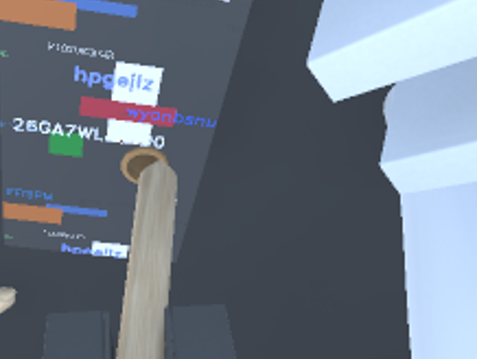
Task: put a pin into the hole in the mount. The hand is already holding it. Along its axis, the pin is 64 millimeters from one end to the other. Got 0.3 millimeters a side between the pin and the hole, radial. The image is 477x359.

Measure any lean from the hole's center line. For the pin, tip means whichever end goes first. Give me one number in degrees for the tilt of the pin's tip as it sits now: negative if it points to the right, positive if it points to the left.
-4.0°
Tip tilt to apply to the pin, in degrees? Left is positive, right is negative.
+4.0°
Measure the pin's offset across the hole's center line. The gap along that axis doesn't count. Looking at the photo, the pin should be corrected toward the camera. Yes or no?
No
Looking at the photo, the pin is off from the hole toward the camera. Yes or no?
Yes
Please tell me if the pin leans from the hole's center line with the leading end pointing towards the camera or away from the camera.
away
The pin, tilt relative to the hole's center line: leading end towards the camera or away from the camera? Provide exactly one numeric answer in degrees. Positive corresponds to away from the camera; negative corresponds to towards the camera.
3.3
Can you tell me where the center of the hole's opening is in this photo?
(145, 168)
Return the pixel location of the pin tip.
(159, 164)
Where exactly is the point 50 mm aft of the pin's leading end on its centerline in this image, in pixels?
(140, 351)
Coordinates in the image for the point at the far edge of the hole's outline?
(145, 181)
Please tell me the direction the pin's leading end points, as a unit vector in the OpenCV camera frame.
[0.07, -0.80, 0.60]
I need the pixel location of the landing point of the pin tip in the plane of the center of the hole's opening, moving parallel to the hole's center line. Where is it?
(159, 138)
